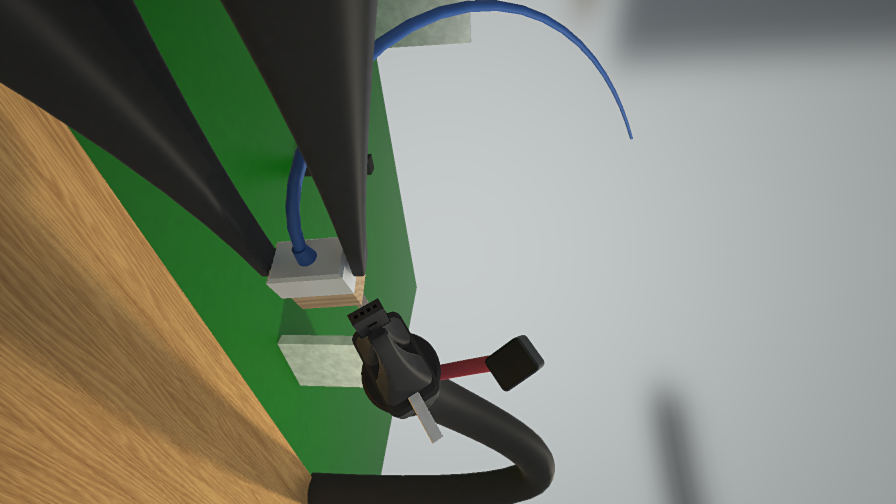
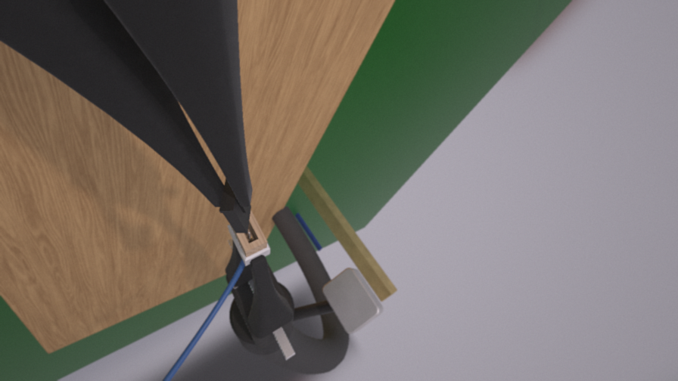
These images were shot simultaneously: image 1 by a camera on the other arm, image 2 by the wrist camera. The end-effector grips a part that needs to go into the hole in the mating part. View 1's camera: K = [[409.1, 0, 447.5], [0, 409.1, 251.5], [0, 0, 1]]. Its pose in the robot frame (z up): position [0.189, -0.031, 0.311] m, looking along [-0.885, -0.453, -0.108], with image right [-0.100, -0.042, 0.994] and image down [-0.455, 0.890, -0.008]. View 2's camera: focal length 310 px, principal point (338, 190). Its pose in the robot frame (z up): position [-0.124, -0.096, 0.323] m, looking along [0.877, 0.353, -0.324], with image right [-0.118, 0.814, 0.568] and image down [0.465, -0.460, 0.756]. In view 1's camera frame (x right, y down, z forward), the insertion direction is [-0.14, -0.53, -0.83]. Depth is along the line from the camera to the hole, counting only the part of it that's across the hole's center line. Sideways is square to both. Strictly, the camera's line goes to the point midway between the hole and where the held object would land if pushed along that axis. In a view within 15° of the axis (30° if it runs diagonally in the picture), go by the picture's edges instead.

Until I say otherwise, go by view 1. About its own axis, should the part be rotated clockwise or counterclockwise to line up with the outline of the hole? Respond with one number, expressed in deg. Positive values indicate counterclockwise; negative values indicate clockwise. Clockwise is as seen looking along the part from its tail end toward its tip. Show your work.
Across its tip, its midline runs from (349, 320) to (380, 302)
Matched to the hole, that would run from (347, 311) to (382, 311)
So it's rolled about 31° clockwise
Answer: 31
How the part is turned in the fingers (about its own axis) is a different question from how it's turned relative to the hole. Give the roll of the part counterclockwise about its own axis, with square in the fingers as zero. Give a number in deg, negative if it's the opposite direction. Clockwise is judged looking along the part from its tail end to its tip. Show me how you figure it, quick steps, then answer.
Across its tip, its midline runs from (349, 320) to (380, 302)
Square in the fingers, that would run from (349, 320) to (380, 302)
So it's rolled about 0°
Answer: 0
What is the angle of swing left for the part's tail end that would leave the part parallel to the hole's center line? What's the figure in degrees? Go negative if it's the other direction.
-1
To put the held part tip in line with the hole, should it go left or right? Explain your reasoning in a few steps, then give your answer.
Tip at (365, 311), hole at (334, 290)
Gap along the axis ≈ 25.6 mm
Pushed straight in, it lands at (344, 283)
Its miss has a component of 12.0 px right
Scale that way ≈ 2.74 px/mm
Offset = 12.0 / 2.74 = 4.4 mm
Answer: left
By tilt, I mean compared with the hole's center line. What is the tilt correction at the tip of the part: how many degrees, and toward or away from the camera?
13° away from the camera
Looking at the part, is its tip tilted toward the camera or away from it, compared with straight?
toward
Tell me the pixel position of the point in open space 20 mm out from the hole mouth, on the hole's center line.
(352, 312)
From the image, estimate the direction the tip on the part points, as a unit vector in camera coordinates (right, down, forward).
[0.02, -0.40, -0.91]
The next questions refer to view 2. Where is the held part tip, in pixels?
(244, 219)
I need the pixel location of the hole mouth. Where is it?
(248, 229)
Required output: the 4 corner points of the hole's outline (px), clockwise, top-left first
(237, 221), (247, 216), (258, 238), (248, 243)
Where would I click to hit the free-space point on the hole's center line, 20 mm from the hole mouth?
(246, 216)
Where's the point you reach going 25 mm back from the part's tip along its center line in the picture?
(229, 194)
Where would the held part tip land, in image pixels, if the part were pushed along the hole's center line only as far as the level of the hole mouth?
(246, 236)
